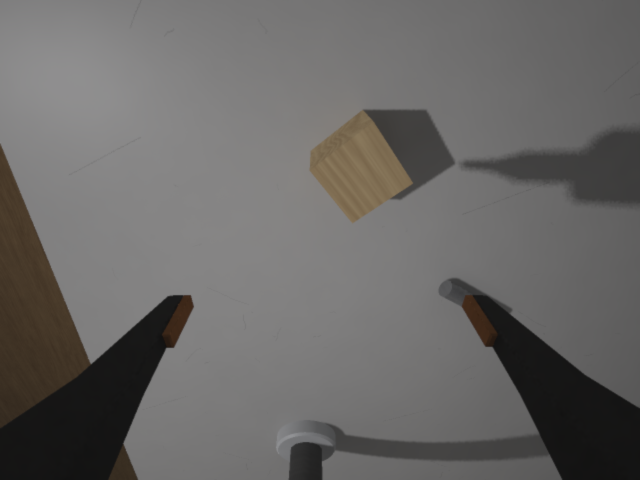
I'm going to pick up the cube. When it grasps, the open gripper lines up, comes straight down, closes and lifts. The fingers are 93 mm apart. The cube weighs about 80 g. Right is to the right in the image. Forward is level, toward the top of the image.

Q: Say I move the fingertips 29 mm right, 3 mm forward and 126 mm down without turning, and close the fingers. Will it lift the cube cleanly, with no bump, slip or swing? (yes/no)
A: yes

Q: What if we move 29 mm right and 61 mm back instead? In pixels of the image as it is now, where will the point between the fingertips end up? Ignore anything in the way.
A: [392, 402]

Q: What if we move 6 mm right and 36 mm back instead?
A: [341, 367]

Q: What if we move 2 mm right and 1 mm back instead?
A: [335, 301]

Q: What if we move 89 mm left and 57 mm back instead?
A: [122, 401]

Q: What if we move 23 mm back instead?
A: [329, 345]

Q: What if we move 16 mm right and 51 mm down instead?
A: [357, 228]

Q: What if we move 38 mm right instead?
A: [439, 299]

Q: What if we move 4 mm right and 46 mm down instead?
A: [332, 233]
